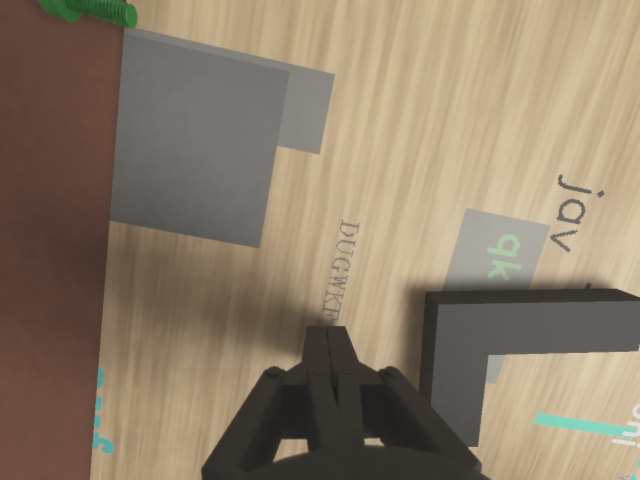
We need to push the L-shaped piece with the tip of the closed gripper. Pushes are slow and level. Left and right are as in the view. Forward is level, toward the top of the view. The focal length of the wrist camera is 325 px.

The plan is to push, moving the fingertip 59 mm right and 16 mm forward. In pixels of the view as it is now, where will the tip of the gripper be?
(451, 313)

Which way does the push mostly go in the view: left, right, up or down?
right

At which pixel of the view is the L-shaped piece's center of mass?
(501, 345)

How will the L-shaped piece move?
It slides, and turns clockwise by about 10° (seen from above).

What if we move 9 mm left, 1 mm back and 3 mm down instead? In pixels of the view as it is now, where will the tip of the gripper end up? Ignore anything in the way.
(306, 347)

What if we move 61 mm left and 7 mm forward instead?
(191, 335)

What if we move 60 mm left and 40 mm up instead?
(155, 412)

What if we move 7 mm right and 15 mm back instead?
(341, 375)

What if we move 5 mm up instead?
(326, 353)

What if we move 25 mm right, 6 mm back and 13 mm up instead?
(385, 374)

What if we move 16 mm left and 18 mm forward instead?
(291, 310)

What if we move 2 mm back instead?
(325, 351)
